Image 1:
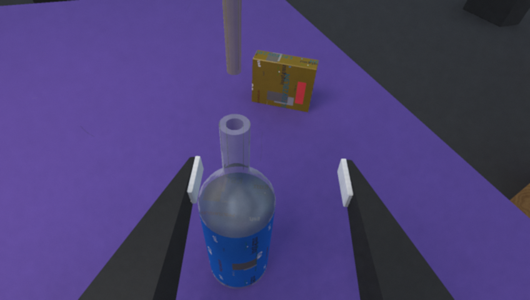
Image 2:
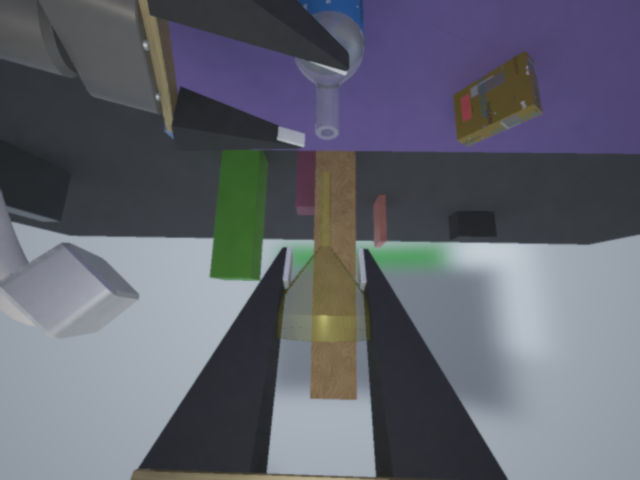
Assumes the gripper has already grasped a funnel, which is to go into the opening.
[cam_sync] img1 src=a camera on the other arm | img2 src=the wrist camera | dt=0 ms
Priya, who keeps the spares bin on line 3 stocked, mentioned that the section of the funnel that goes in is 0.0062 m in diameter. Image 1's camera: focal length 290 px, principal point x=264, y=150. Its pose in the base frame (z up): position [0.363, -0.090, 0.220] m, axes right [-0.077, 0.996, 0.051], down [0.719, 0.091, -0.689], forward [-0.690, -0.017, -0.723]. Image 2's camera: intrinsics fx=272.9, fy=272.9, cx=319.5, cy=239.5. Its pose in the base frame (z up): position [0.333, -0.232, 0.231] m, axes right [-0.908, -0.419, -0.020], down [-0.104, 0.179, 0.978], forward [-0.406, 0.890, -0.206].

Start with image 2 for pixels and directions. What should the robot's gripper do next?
It's lined up and straight, so guide it straight in.
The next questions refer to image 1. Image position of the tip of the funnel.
x=234, y=71
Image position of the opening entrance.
x=234, y=124
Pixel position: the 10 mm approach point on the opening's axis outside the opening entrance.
x=234, y=105
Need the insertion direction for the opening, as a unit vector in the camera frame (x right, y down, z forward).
[-0.05, 0.69, 0.72]
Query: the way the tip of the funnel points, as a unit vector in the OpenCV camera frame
[-0.05, 0.69, 0.72]
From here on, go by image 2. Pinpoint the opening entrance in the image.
x=327, y=132
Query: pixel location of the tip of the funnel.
x=326, y=173
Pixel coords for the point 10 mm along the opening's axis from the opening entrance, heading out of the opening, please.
x=326, y=148
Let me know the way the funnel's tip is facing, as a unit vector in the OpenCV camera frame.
[0.02, -0.98, 0.21]
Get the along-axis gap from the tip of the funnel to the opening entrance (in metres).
0.0251 m
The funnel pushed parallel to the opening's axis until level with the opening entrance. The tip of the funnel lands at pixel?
x=327, y=133
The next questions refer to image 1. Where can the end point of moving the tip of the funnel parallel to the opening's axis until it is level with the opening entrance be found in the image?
x=235, y=123
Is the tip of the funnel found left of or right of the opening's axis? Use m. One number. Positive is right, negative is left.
0.0004
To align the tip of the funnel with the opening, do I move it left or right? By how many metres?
left, 0.0004 m
